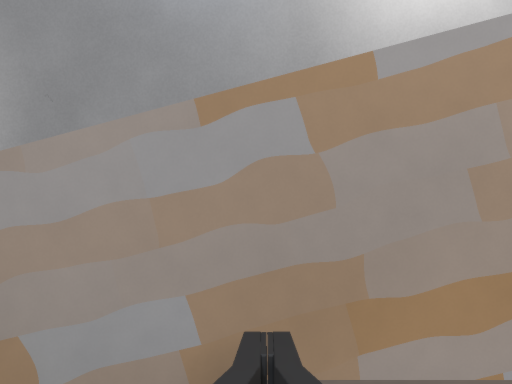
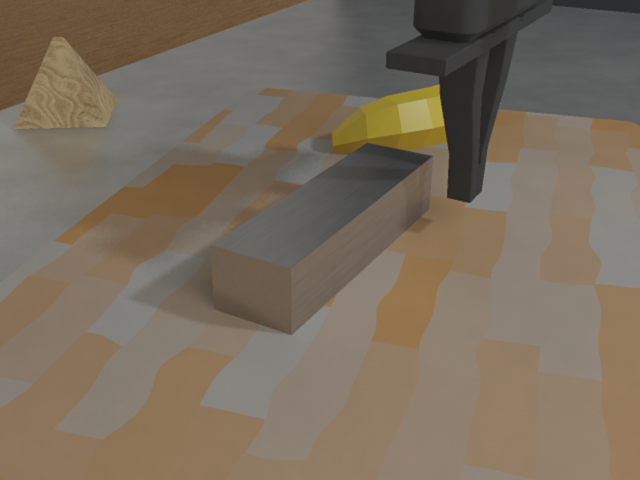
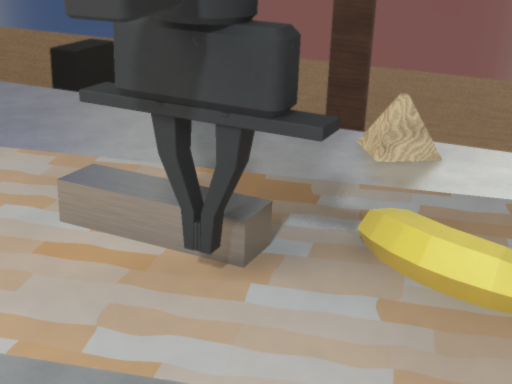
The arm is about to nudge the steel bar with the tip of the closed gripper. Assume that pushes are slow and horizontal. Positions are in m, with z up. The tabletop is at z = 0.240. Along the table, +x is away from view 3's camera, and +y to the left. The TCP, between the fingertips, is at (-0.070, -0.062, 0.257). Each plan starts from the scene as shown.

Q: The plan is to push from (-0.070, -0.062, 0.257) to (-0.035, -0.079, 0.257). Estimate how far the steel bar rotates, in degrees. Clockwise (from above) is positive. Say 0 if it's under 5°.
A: -18

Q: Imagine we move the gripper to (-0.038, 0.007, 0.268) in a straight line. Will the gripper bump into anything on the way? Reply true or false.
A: false

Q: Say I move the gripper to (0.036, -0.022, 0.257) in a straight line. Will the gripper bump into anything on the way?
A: Yes

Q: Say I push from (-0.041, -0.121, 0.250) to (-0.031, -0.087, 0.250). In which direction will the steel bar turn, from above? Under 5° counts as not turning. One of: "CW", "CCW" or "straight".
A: straight

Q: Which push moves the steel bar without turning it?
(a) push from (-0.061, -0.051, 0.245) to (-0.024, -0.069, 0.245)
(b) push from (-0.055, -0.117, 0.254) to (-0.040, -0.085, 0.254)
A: (b)

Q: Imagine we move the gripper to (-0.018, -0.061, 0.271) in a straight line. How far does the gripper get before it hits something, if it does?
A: About 0.019 m

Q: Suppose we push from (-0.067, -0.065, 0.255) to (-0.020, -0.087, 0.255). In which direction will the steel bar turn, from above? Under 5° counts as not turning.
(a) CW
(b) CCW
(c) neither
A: b

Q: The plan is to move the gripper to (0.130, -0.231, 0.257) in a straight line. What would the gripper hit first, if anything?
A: The steel bar

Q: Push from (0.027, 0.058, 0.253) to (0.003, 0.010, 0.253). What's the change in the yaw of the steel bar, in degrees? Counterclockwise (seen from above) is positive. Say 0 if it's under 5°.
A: 0

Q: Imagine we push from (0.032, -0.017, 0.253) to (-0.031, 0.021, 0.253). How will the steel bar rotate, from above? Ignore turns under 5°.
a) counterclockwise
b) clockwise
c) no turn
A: a
